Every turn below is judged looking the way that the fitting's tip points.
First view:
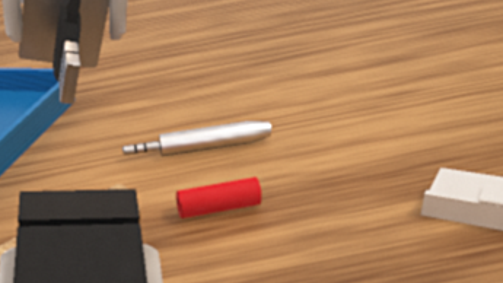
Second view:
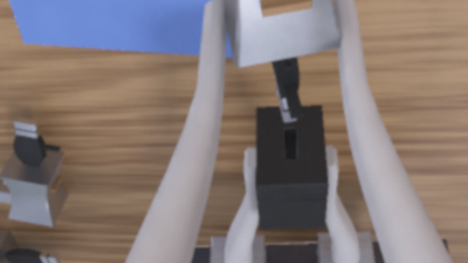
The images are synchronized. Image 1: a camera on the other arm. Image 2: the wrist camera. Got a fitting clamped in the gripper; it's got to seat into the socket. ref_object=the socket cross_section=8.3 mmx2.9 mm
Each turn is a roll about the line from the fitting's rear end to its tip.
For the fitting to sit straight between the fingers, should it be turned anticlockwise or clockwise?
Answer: clockwise
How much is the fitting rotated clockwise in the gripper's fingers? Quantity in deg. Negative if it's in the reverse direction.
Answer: -10
